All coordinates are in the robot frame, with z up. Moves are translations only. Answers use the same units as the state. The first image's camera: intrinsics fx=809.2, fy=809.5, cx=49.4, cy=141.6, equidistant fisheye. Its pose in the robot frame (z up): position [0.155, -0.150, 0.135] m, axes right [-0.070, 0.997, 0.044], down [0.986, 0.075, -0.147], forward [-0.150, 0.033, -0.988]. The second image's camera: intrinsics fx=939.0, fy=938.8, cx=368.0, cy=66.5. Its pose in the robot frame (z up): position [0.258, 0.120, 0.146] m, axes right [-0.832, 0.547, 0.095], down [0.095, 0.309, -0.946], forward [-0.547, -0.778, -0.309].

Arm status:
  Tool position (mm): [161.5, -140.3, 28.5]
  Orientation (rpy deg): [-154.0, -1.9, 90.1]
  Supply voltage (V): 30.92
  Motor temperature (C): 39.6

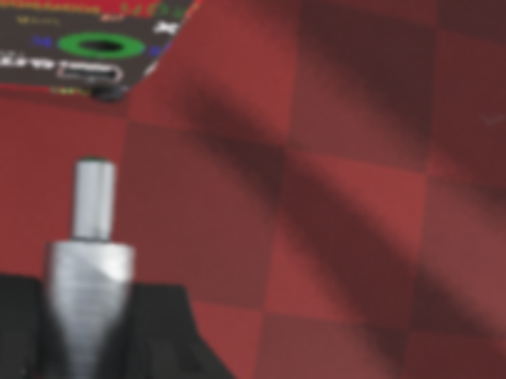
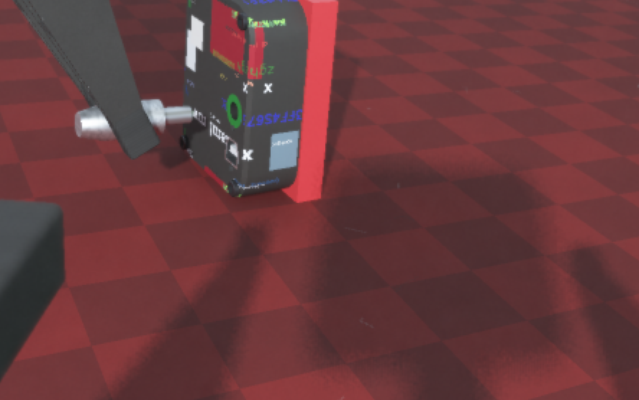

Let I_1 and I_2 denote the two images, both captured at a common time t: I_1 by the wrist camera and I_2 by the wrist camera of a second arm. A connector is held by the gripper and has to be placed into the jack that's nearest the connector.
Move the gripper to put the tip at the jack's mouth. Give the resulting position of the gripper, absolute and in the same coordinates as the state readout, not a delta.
[146.4, -140.3, 27.5]
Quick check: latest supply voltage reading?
30.92 V
